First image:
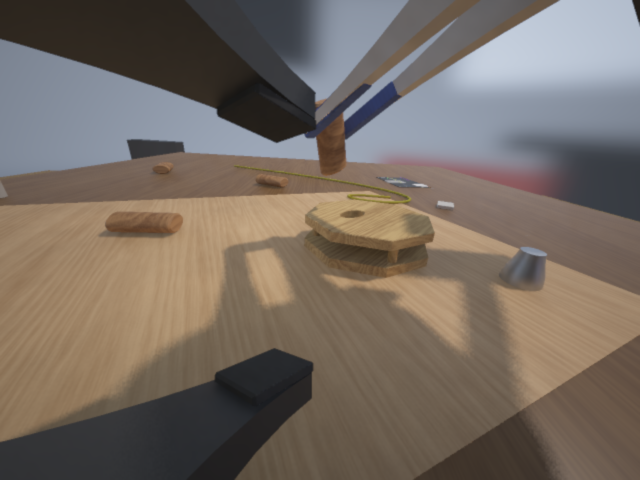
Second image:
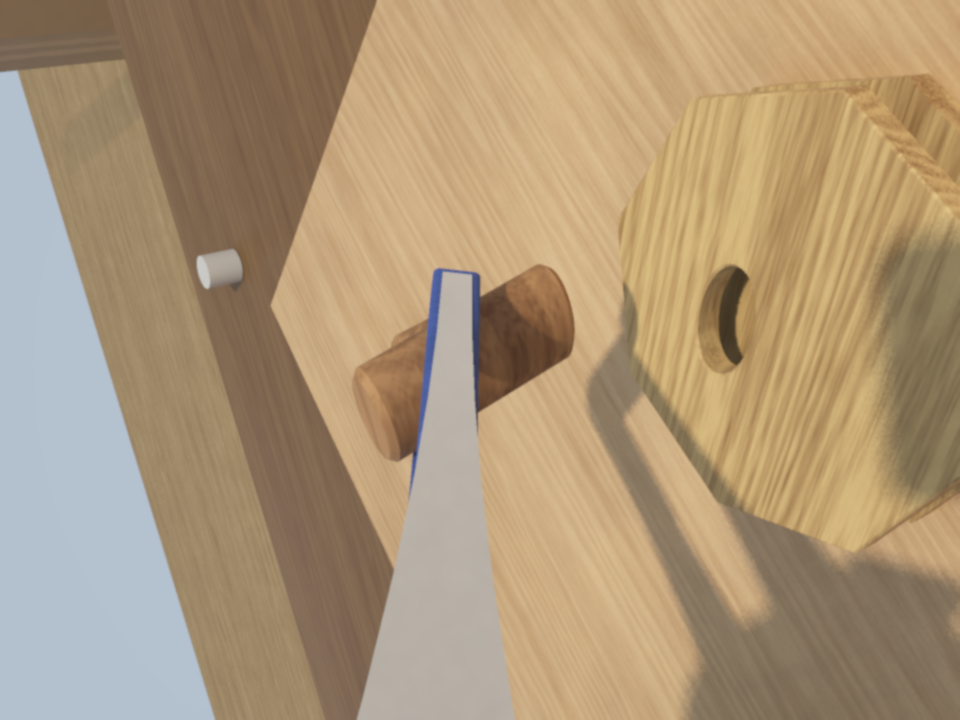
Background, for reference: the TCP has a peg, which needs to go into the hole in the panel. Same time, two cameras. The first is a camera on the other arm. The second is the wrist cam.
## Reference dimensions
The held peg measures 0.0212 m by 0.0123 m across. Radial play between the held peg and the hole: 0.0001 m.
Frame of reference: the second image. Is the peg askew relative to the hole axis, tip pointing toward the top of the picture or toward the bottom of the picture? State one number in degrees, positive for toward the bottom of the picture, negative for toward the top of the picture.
-13
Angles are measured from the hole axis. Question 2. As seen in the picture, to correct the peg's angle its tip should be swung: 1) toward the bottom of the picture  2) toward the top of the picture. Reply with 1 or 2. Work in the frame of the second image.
1
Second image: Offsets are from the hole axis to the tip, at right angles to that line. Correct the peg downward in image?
Yes
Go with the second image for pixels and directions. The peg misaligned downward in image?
No
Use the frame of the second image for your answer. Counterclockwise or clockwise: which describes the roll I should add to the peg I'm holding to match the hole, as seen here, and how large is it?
Counterclockwise, 3°.
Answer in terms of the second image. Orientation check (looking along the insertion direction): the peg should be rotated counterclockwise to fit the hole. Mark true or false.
True
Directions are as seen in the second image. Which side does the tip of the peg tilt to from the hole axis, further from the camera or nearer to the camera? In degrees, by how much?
11 deg nearer
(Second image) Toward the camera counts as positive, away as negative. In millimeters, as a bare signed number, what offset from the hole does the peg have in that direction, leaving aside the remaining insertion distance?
-12.6
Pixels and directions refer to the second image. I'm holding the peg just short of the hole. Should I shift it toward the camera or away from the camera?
I should shift it toward the camera.
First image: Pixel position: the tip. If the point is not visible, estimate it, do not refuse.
(334, 169)
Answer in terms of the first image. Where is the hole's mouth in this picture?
(352, 213)
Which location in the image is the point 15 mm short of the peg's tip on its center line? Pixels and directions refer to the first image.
(331, 145)
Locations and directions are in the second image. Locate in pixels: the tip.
(556, 309)
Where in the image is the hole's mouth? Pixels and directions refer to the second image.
(724, 321)
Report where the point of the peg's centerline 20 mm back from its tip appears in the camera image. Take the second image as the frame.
(462, 365)
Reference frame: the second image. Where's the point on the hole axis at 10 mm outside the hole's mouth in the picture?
(682, 335)
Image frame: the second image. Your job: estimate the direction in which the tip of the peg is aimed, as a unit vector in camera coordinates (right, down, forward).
[0.81, -0.49, 0.32]
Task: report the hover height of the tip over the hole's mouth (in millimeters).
24.6
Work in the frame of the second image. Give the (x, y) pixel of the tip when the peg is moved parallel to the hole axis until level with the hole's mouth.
(661, 279)
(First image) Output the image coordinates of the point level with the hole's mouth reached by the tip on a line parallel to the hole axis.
(331, 208)
